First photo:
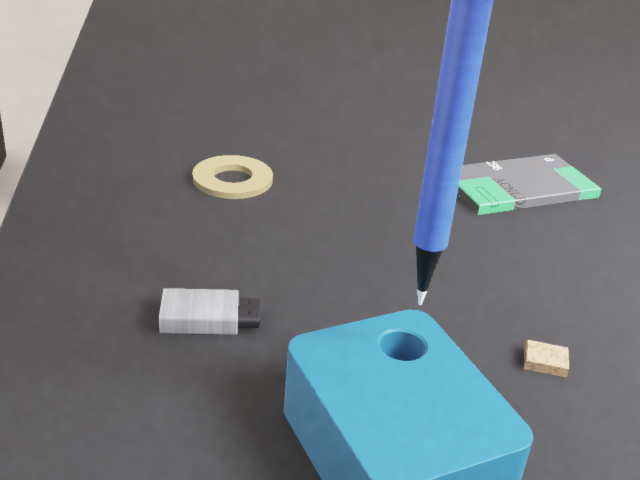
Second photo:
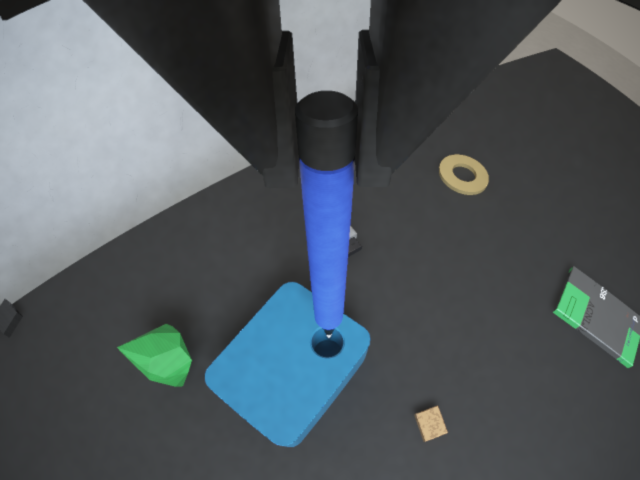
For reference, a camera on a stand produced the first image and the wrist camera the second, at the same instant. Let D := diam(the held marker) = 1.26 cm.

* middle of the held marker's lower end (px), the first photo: [419, 303]
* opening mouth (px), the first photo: [402, 344]
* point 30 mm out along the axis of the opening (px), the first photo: [412, 282]
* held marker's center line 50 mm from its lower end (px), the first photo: [439, 190]
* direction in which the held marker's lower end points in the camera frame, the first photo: [-0.07, 0.84, 0.53]
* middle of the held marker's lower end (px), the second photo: [328, 336]
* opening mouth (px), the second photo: [327, 341]
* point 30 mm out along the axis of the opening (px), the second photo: [327, 323]
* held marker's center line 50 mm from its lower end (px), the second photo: [328, 295]
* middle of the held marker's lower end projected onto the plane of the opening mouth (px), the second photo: [329, 348]
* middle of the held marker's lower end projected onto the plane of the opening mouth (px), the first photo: [412, 346]
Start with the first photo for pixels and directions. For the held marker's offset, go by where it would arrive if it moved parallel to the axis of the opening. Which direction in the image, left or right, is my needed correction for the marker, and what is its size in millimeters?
Left, 4.0 mm
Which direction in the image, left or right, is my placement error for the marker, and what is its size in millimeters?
Right, 4.0 mm
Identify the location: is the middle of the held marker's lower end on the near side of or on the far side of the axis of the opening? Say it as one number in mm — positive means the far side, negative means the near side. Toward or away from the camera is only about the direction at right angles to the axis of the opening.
-0.3
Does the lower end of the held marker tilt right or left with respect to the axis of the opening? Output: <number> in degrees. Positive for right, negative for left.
0.0
